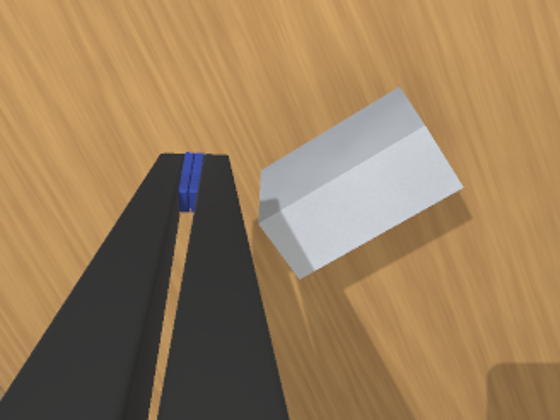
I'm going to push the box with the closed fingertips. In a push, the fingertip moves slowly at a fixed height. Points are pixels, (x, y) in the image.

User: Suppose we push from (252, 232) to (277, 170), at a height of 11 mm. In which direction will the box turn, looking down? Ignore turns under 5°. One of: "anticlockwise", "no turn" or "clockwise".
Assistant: clockwise
